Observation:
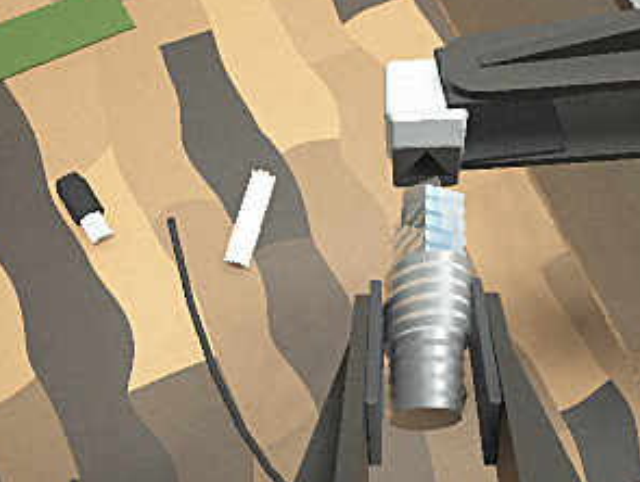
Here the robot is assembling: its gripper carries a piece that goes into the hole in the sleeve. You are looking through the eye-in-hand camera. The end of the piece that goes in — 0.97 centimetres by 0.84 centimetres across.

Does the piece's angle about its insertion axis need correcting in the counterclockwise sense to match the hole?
Yes.
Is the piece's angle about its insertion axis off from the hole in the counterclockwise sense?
No.
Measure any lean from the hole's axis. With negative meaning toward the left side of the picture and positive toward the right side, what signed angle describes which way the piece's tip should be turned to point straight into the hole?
-2°
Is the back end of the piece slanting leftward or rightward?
It slants leftward.
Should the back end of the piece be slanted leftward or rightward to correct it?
It should be slanted rightward.
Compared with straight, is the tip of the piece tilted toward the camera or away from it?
The tip is tilted 3° away from the camera.
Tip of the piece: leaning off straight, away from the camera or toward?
Away
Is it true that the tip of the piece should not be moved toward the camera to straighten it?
No
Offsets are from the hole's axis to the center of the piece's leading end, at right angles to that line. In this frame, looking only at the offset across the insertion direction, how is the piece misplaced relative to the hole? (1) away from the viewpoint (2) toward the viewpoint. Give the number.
2
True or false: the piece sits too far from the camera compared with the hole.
False
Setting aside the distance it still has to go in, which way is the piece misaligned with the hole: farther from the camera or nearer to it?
Nearer
